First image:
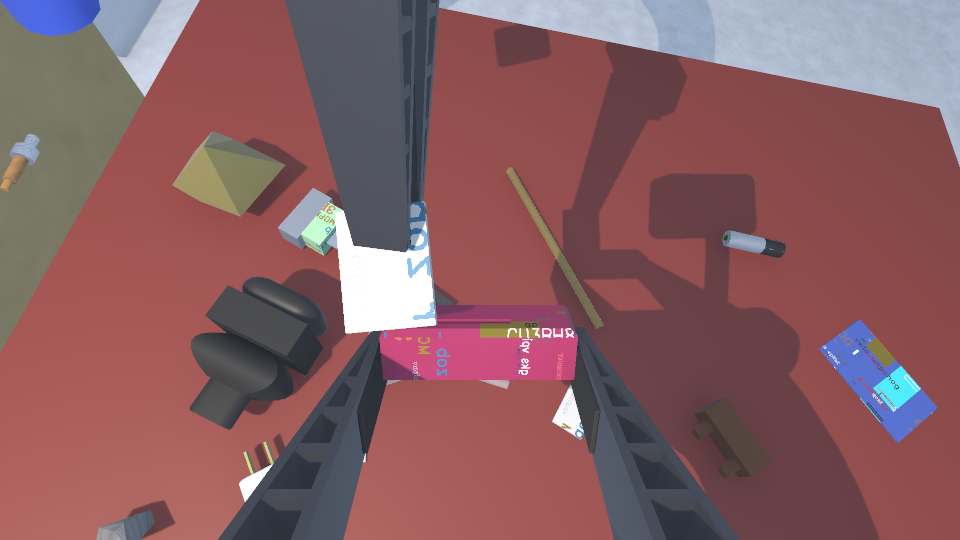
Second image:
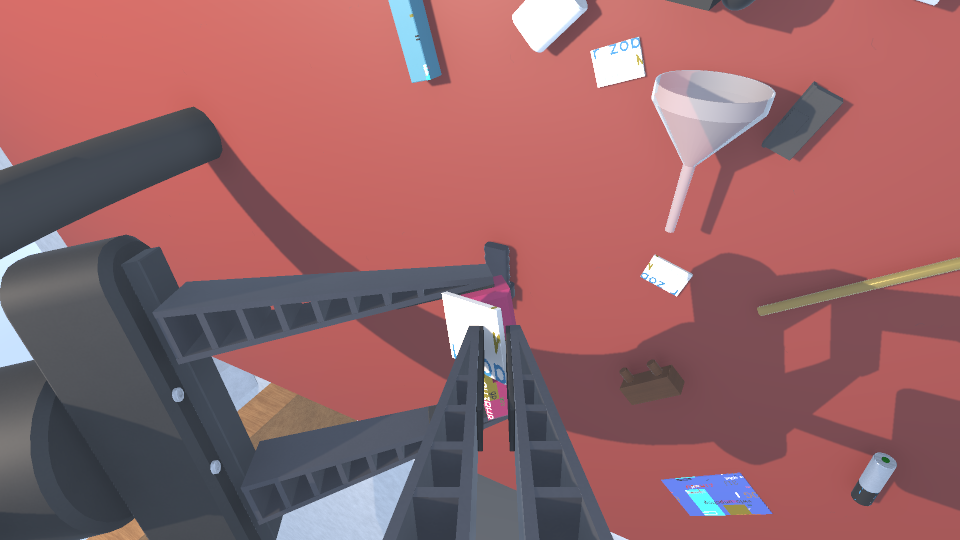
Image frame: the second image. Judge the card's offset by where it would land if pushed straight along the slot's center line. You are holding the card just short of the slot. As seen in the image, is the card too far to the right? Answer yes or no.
No
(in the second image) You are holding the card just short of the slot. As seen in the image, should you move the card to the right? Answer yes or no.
Yes
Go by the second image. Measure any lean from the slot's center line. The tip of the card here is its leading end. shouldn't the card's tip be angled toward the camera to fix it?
yes
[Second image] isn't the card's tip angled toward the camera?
no
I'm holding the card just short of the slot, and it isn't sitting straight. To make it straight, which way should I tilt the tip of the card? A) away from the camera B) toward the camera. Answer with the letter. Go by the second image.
B
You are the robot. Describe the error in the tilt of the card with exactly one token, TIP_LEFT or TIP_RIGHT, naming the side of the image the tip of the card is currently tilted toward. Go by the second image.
TIP_LEFT
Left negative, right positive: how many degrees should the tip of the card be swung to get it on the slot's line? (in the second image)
26.0°
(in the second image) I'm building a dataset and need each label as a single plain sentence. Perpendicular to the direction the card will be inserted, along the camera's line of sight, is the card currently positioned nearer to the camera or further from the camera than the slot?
It is positioned nearer to the camera.
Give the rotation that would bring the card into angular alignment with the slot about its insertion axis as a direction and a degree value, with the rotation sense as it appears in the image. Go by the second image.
anticlockwise 5.8 deg
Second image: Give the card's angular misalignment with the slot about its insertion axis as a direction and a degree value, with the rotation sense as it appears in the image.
clockwise 5.8 deg
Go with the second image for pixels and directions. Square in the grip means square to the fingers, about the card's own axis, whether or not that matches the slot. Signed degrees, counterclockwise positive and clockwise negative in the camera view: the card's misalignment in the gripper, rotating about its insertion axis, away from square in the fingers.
8.2°
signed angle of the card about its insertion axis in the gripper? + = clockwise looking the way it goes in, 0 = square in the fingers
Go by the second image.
-8.2°
